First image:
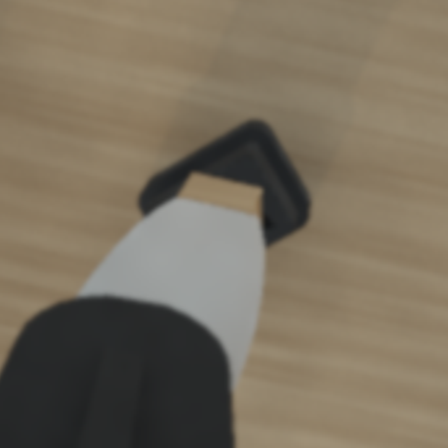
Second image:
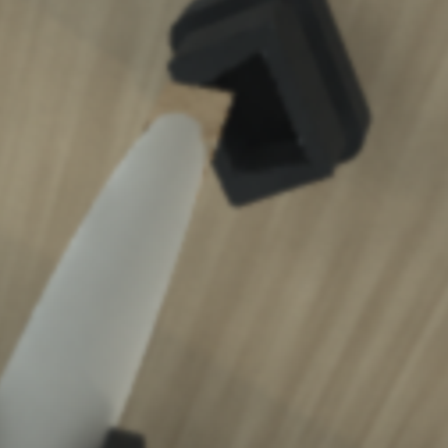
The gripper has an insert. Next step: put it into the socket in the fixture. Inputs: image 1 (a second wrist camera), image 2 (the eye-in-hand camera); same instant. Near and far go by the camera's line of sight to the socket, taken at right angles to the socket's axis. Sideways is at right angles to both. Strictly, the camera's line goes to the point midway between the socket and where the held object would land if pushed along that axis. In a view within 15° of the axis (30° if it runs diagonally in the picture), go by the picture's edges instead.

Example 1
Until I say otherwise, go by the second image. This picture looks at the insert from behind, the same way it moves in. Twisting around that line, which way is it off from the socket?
Clockwise.
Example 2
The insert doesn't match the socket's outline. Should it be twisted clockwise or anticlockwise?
anticlockwise
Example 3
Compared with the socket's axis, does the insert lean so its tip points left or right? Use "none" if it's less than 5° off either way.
none
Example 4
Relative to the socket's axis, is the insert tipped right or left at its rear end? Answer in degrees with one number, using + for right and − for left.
3
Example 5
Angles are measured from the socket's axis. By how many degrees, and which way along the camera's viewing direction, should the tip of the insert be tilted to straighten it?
2° away from the camera
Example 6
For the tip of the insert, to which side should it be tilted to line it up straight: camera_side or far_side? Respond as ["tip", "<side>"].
["tip", "far_side"]
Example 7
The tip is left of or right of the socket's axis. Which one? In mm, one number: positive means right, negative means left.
-5.2
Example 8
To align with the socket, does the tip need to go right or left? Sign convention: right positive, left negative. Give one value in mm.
5.2
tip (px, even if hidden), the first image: x=222, y=203
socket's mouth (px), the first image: x=218, y=224
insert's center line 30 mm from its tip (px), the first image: x=180, y=289
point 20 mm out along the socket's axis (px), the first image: x=203, y=270
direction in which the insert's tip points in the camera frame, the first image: [0.13, -0.41, 0.90]
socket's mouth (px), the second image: x=250, y=120
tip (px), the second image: x=186, y=130
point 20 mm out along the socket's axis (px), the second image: x=207, y=203
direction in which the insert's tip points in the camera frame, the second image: [0.22, -0.63, 0.75]
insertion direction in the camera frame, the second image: [0.26, -0.57, 0.78]
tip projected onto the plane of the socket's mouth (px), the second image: x=205, y=100
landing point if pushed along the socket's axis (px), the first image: x=228, y=188
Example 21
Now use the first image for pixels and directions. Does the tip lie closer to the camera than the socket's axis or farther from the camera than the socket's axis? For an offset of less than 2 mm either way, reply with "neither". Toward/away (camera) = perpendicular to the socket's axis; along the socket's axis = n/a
closer
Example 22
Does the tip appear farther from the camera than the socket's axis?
no
